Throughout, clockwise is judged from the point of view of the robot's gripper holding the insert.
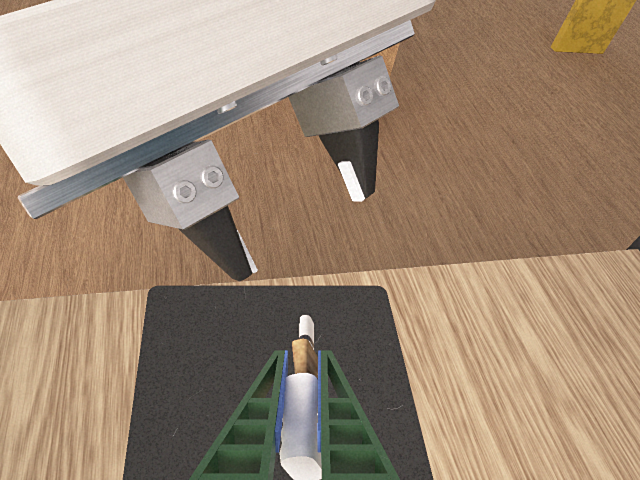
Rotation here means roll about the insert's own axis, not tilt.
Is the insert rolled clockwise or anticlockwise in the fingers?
anticlockwise
